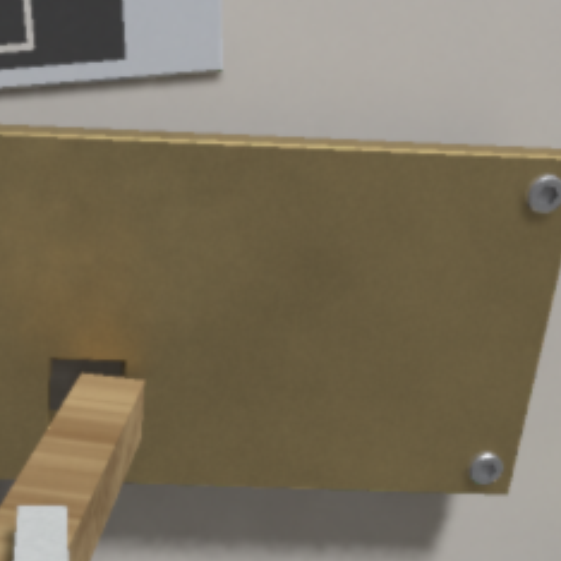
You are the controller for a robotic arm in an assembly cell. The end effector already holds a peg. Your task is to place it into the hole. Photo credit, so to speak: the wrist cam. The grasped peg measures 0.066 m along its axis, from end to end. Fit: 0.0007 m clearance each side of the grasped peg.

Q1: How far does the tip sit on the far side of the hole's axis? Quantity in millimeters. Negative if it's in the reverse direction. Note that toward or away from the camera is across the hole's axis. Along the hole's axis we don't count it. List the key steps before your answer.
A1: Tip at (111, 406), hole at (86, 394)
Gap along the axis ≈ 1.4 mm
Pushed straight in, it lands at (111, 403)
Its miss has a component of 10.5 px to the far side
Scale that way ≈ 5.71 px/mm
Offset = 10.5 / 5.71 = 1.8 mm
Answer: 1.8

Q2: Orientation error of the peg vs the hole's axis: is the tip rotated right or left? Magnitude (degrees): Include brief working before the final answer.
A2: Tip at (111, 406)
30 mm back along its center line: (69, 488)
If it were straight, that would be at (121, 493)
The difference has a component of 50.9 px left
At about 7.35 px/mm, that's 50.9 / 7.35 = 6.9 mm
Its rear end leans asin(6.9 / 30) = 13° that way, so its tip points right
Answer: right, 13°

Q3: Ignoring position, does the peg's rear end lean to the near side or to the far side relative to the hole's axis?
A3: near side
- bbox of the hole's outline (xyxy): [49, 359, 124, 428]
